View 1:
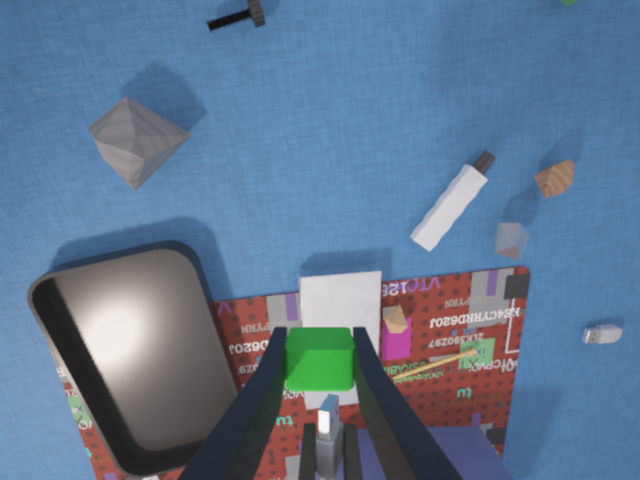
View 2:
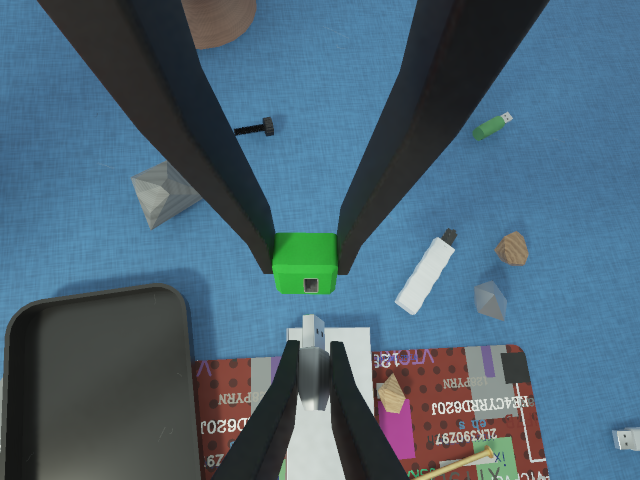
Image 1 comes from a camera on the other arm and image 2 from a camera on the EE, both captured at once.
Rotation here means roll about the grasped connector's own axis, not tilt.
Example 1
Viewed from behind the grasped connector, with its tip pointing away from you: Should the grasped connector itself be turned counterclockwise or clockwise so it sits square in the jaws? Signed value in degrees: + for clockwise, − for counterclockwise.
20.7
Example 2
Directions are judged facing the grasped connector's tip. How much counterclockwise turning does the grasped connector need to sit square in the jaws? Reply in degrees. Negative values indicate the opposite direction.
20.7
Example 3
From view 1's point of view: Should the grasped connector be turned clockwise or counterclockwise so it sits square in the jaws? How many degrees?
Counterclockwise, 20.7°
